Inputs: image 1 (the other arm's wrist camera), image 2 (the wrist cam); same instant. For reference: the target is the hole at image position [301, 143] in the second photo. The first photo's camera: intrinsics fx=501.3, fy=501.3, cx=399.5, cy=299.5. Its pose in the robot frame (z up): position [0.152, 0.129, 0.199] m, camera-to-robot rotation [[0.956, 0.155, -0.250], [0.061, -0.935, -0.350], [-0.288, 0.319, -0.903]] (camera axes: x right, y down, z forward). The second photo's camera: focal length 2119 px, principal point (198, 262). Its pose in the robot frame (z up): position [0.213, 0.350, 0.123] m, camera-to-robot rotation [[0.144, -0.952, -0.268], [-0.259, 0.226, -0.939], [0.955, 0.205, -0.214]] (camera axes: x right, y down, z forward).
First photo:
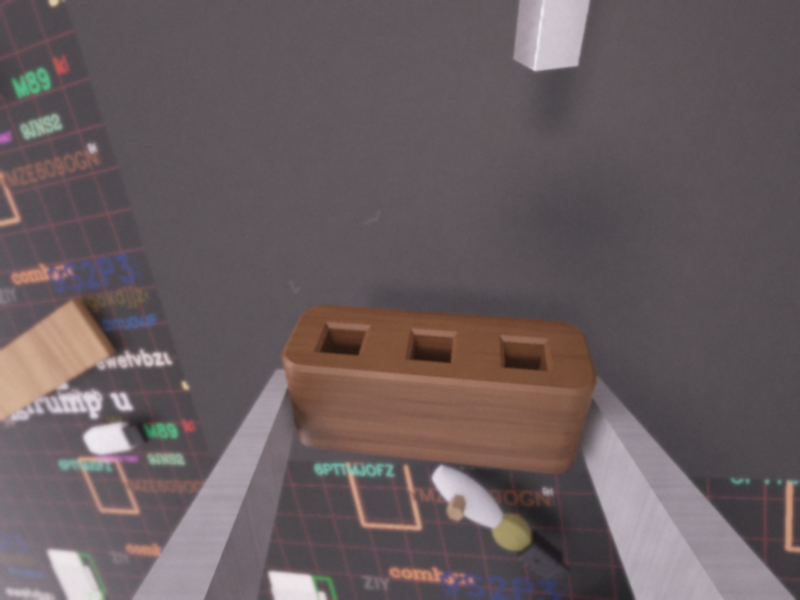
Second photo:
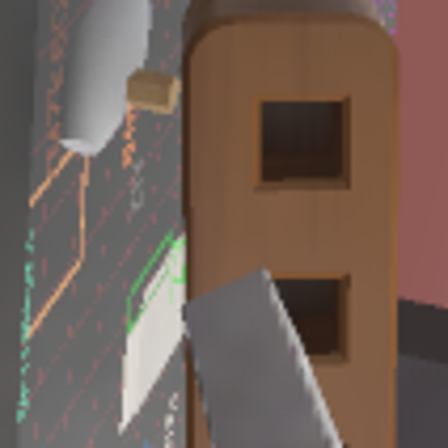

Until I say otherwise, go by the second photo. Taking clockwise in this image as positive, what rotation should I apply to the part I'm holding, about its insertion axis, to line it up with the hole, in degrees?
+24°

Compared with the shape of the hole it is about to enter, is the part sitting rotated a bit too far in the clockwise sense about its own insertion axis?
No

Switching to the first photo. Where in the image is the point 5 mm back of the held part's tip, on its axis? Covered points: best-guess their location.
(548, 35)

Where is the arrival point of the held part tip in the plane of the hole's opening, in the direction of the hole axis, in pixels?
(508, 328)

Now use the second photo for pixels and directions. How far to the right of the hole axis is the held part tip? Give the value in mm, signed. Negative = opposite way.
-9.9

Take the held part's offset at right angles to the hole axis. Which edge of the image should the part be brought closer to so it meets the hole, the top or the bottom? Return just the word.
top

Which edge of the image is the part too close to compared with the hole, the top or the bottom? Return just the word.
bottom

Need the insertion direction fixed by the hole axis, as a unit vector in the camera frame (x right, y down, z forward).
[0.00, -0.27, 0.96]

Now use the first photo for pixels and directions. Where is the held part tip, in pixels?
(545, 61)

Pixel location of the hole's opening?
(525, 352)

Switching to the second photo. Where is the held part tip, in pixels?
(240, 327)

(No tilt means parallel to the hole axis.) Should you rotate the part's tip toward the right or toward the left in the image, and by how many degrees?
Toward the right, 4°

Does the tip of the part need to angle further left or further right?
Further right

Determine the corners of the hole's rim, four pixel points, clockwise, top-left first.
(260, 103), (342, 102), (341, 181), (261, 183)

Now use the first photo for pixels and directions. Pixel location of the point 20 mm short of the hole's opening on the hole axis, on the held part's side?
(535, 291)

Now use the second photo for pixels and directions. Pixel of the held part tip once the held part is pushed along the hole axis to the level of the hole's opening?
(228, 173)

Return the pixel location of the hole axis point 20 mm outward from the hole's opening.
(309, 177)

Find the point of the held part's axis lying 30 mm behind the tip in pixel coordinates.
(272, 425)
